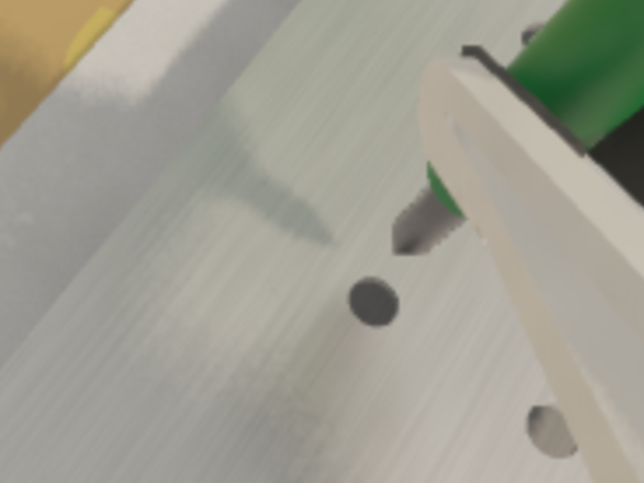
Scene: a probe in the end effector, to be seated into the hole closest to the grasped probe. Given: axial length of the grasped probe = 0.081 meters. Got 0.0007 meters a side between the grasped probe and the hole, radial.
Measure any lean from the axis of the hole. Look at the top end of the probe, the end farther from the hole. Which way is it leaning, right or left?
Right
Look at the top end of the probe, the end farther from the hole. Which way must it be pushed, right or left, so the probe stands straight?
Left
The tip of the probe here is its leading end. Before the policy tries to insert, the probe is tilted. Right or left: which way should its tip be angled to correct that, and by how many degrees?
Right, 2 degrees
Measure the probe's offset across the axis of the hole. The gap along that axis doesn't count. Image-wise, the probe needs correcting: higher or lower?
Lower
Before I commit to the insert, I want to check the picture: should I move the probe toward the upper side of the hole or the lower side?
Move it toward the lower side in the picture.
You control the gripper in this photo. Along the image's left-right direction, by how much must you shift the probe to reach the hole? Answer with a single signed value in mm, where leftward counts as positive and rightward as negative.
+1.0 mm
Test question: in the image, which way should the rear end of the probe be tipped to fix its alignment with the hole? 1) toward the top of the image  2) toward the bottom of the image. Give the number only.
1
